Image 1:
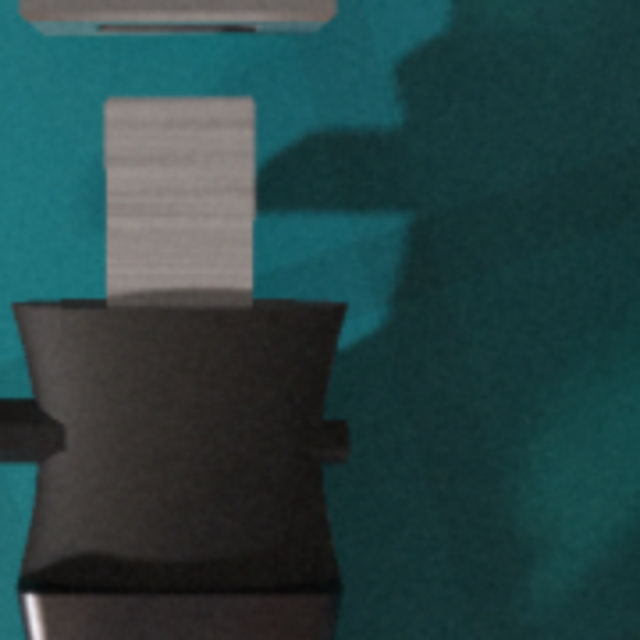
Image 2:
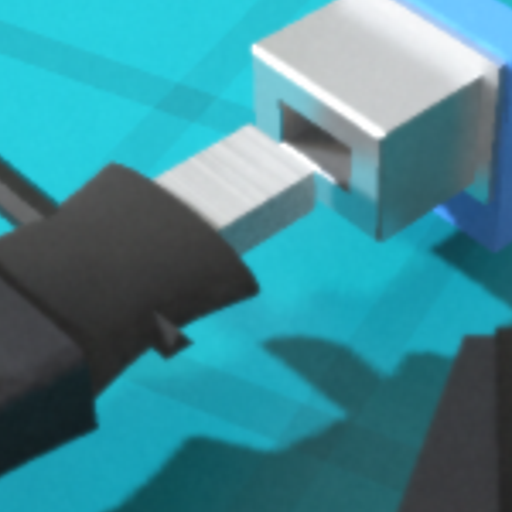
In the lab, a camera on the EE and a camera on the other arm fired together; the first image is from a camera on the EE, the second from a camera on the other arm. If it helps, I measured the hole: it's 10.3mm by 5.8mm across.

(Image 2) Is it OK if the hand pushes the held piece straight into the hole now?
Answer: Yes. It's lined up and straight, so push it straight in.
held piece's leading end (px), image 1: [179, 98]
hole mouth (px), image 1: [177, 28]
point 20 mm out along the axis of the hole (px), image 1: [177, 334]
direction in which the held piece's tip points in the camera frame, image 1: [0.00, -0.96, -0.28]
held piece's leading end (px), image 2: [283, 165]
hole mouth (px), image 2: [314, 146]
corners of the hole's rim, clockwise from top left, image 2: [280, 101], [349, 149], [348, 191], [281, 144]
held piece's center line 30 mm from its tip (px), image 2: [41, 311]
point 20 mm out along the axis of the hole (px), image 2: [162, 237]
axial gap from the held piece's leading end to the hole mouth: 4.4 mm
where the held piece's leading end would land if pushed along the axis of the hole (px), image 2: [315, 146]
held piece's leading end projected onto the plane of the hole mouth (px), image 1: [179, 28]
